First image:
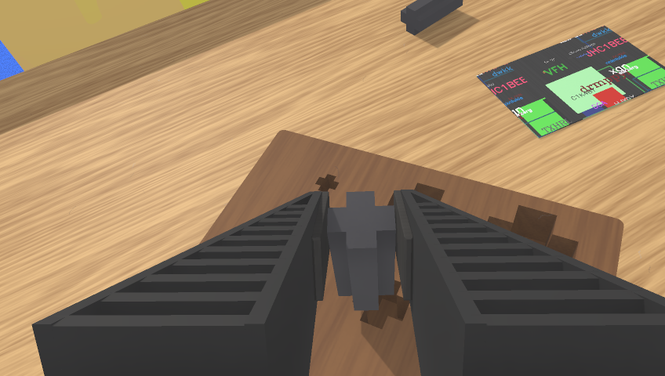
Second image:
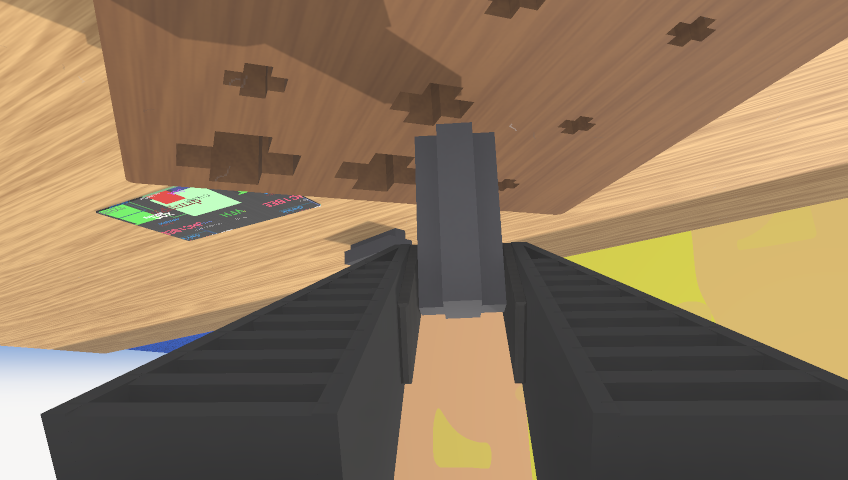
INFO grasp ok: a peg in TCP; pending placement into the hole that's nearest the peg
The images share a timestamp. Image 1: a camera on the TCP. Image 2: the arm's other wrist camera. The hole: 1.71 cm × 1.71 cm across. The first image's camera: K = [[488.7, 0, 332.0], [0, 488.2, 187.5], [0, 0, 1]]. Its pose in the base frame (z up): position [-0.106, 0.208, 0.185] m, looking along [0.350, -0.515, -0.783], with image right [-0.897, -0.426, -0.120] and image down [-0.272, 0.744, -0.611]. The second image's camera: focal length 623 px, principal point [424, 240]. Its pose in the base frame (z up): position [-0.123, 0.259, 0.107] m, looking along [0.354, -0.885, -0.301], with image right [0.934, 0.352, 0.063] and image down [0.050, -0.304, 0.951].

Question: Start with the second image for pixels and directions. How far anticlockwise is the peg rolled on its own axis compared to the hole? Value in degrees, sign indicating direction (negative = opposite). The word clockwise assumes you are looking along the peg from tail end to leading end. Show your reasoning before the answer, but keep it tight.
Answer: Across its leading end, its midline runs from [415, 144] to [493, 139]
Matched to the hole, that would run from [418, 136] to [489, 147]
So it's rolled about 24° anticlockwise
So: 24
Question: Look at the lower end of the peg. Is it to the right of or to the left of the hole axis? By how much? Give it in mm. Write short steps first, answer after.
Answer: Leading end at [454, 142], hole at [431, 105]
Gap along the axis ≈ 8.3 mm
Pushed straight in, it lands at [451, 108]
Its miss has a component of 19.7 px to the right
Scale that way ≈ 4.55 px/mm
Offset = 19.7 / 4.55 = 4.3 mm
So: 4.3 mm right
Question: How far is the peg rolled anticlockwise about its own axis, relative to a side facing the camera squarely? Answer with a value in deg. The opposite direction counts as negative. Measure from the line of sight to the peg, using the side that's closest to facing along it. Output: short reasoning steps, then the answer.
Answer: Across its leading end, its midline runs from [415, 144] to [493, 139]
Square to the camera, that would run from [415, 144] to [493, 139]
So it's rolled about 0°
So: 0
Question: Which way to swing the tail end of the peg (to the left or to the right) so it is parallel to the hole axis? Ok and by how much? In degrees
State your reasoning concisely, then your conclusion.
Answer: Leading end at [454, 142]
30 mm back along its center line: [461, 275]
If it were straight, that would be at [466, 276]
The difference has a component of 5.0 px to the left
At about 4.95 px/mm, that's 5.0 / 4.95 = 1.0 mm
Its tail end leans asin(1.0 / 30) = 2° that way, so its leading end points to the right
So: 2° right
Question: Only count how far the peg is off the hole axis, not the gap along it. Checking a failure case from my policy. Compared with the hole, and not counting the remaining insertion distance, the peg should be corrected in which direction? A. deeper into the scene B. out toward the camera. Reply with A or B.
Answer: B
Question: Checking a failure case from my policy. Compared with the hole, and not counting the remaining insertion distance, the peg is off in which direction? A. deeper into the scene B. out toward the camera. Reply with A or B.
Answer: A
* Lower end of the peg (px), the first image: [365, 284]
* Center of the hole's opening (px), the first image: [381, 301]
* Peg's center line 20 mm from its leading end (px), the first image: [363, 252]
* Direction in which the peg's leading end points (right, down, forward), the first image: [0.09, 0.60, 0.79]
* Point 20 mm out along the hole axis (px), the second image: [438, 190]
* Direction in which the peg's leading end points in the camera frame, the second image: [-0.03, -0.95, 0.31]
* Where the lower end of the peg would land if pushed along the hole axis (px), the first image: [367, 296]
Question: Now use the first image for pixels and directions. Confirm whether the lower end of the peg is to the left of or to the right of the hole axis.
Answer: Left
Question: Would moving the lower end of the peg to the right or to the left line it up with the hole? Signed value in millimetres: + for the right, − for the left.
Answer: 4.2
